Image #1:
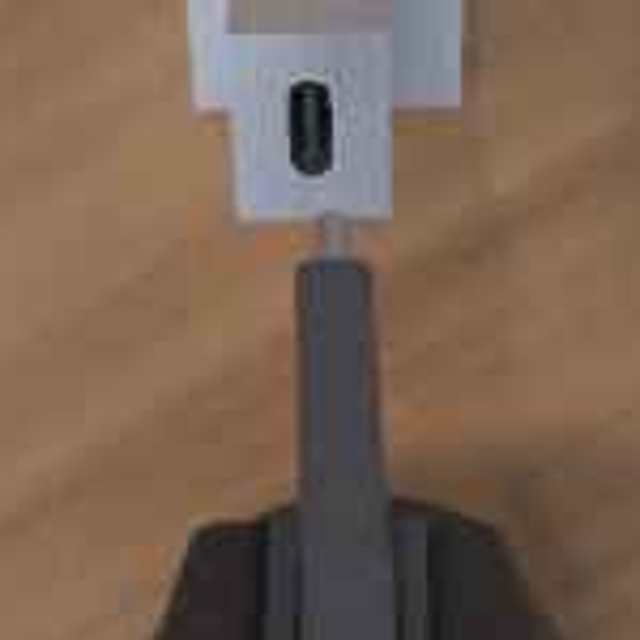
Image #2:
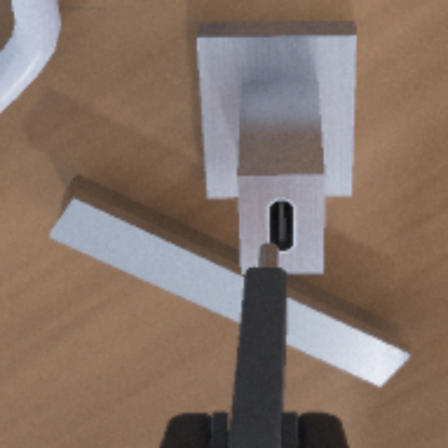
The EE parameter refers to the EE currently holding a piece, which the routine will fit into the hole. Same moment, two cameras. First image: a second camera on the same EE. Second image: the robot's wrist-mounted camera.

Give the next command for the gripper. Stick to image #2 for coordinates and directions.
Tilt the piece's rear end 2.7 deg to the right, pivoting on its leading end. Shift the piece 1.7 mm to the right and 2.4 mm away from the viewer. Then slide it straight in.
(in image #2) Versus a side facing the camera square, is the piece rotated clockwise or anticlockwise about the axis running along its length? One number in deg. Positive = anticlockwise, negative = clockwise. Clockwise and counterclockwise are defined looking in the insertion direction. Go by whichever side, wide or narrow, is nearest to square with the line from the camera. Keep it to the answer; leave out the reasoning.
3.0
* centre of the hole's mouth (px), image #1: (310, 128)
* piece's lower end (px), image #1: (331, 253)
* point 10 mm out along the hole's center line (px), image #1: (306, 218)
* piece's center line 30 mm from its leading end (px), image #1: (345, 614)
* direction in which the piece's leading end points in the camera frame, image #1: [-0.05, -0.55, 0.83]
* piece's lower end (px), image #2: (269, 266)
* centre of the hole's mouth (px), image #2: (281, 225)
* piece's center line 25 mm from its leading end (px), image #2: (258, 421)
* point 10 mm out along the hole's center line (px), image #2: (282, 276)
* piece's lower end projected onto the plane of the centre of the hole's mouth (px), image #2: (269, 212)
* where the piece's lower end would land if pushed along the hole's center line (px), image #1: (334, 154)
